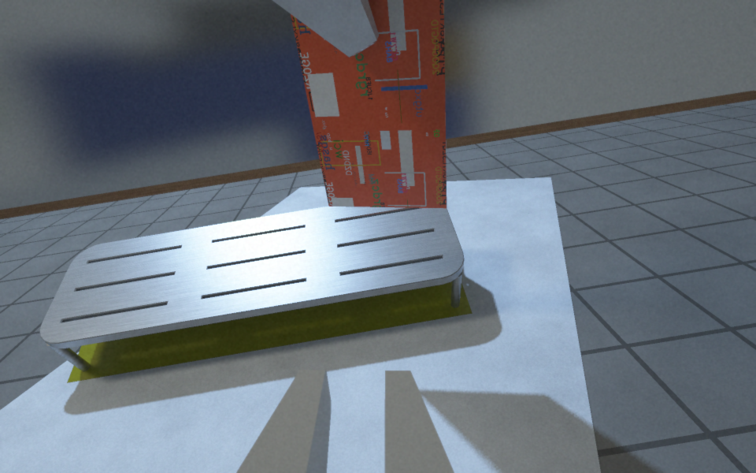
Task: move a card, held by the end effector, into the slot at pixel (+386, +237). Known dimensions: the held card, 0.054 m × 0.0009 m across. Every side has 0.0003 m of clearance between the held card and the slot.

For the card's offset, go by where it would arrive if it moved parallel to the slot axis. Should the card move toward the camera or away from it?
away

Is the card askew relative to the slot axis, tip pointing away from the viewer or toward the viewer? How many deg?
toward, 12°

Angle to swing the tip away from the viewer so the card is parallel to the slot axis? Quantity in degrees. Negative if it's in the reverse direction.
12

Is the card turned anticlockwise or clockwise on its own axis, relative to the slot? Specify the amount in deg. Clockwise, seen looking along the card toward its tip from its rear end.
clockwise, 18°

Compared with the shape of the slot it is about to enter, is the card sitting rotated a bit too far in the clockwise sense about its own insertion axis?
Yes

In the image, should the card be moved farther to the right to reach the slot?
No
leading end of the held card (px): [386, 207]
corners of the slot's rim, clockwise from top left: [339, 244], [432, 229], [433, 231], [339, 246]
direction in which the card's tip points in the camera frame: [0.11, 0.82, 0.57]
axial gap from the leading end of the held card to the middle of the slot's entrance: 43.5 mm
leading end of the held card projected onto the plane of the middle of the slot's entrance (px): [392, 267]
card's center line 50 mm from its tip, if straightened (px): [374, 106]
